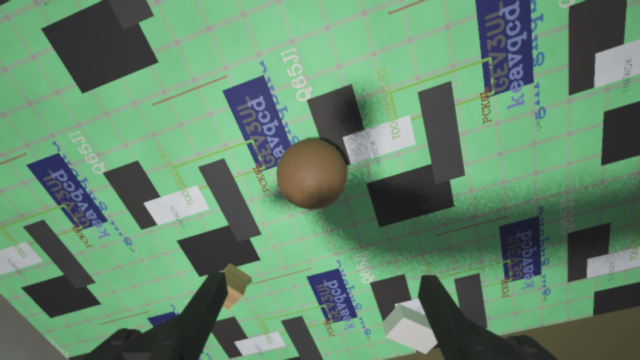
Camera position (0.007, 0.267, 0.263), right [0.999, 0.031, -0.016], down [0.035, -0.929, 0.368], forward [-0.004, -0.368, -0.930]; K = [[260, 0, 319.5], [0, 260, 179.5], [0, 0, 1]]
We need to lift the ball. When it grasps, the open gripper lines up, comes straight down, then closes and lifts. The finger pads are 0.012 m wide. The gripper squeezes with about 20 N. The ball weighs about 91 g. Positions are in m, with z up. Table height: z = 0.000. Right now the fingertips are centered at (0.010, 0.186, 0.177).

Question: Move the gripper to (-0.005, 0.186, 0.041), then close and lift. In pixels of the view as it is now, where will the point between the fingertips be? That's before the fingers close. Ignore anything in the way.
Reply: (308, 172)

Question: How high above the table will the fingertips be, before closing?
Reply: 0.041 m

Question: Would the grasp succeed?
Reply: Yes

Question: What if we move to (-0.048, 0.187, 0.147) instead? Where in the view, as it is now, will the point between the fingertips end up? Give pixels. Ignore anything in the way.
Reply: (214, 237)

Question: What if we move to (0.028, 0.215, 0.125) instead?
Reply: (357, 177)

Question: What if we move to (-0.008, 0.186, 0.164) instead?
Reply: (284, 262)

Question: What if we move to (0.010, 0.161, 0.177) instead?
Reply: (320, 327)
